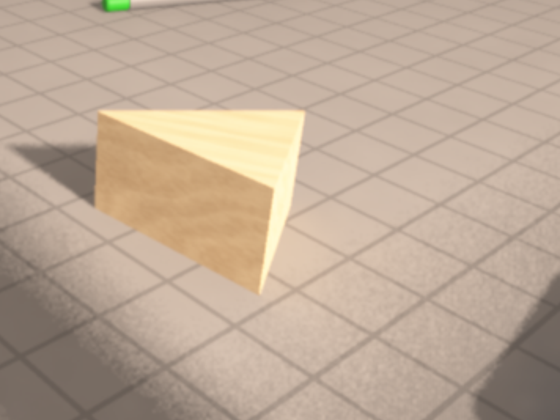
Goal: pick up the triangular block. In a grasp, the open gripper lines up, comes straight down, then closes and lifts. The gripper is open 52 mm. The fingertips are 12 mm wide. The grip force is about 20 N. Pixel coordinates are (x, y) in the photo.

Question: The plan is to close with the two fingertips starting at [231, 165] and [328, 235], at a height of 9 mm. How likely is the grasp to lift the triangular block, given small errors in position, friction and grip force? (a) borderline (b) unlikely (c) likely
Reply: a
